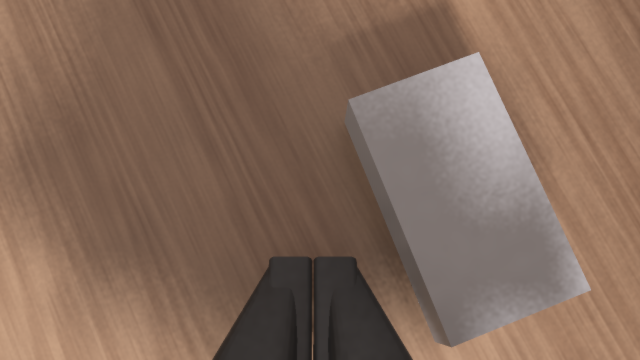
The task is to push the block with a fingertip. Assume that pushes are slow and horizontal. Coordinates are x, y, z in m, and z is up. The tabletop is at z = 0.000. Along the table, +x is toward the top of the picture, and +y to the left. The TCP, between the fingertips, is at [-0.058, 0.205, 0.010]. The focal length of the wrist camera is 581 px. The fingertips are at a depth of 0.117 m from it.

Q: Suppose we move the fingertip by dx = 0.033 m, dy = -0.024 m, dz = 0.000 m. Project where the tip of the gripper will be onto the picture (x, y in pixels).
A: [427, 122]

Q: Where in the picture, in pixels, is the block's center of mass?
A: [456, 198]

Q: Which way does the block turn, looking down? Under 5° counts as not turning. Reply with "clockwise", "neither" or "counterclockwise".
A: clockwise
